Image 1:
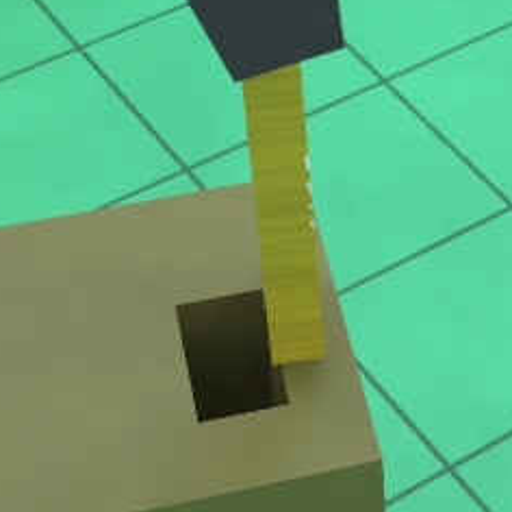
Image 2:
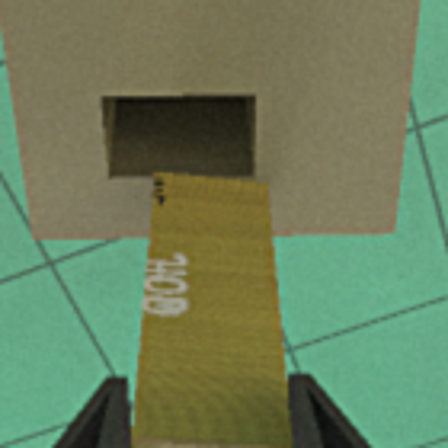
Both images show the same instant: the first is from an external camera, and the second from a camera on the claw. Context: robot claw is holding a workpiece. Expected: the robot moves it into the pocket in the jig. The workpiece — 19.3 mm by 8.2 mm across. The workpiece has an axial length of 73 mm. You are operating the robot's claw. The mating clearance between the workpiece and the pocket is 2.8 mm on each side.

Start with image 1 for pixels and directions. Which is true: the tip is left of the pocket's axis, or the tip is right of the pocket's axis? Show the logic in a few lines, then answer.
Tip at (294,317), pocket at (231,353)
Gap along the axis ≈ 0.4 mm
Pushed straight in, it lands at (294,318)
Its miss has a component of 66.2 px right
Scale that way ≈ 6.48 px/mm
Offset = 66.2 / 6.48 = 10.2 mm
Answer: right

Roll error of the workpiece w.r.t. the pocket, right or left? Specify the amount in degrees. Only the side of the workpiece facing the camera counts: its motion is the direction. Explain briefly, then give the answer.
Across its tip, its midline runs from (270,320) to (317,314)
Matched to the pocket, that would run from (271,321) to (317,312)
So it's rolled about 6° left
Answer: left, 6°

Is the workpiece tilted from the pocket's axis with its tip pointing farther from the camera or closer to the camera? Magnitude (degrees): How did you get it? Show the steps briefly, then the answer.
If it were straight, the workpiece would be seen about 44° from end-on
It's seen about 43° from end-on
Its tail end leans 44 - 43 = 1° closer to the camera, so its tip points farther from the camera
Answer: farther, 1°

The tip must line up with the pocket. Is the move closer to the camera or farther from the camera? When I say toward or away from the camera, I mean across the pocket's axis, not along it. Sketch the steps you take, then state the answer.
Image 1: tip at (294,317), pocket at (231,353)
Image 2: tip at (209,199), pocket at (180,137)
Let g be the gap along the axis, d the offset away from image 1's camera, and s the offset to the right in image 1
s ≈ 10.2 mm
In image 1 it looks 4.3 mm out along the axis: 0.68 g + 0.73 d - 0.02 s = 4.3
In image 2 it looks 5.0 mm across the axis (right is positive): 1.0 d - 0.07 s = 5.0
Solving: g = 0.5 mm, d = 5.7 mm
Answer: closer

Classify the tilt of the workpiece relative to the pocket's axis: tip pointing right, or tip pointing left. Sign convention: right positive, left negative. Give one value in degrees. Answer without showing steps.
1

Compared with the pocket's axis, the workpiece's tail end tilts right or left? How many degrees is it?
left, 1°
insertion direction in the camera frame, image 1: [-0.04, 0.81, 0.59]
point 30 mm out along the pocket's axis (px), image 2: (180,224)
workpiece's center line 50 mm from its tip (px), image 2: (209,363)
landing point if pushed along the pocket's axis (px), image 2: (209,197)
